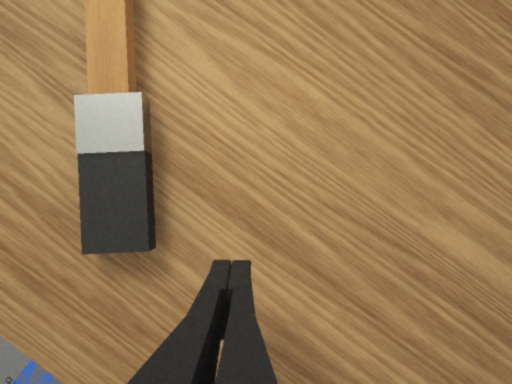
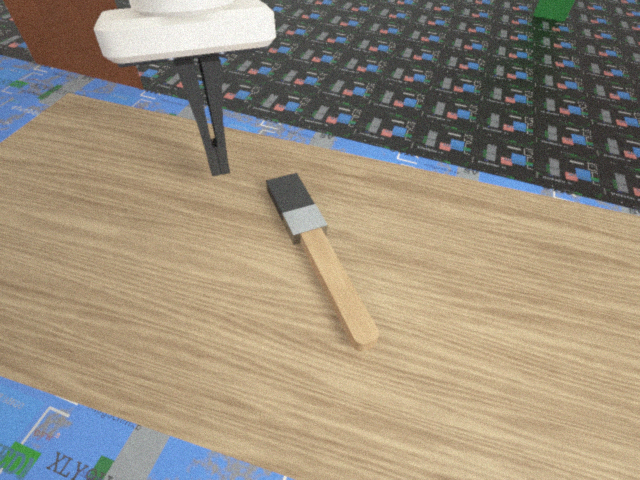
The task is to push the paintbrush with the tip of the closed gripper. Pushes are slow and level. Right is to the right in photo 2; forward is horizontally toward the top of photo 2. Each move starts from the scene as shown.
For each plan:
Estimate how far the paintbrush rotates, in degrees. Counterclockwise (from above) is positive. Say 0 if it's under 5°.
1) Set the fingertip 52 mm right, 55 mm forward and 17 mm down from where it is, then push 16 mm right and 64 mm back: 0
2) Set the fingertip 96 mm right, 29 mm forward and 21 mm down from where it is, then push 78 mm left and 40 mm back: 31
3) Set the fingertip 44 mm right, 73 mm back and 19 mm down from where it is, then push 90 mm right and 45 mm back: 20
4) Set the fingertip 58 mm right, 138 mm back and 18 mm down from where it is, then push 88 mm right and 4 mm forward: 22
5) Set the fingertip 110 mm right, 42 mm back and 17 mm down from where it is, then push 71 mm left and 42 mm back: 39
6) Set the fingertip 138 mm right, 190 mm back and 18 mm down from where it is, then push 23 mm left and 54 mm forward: 0
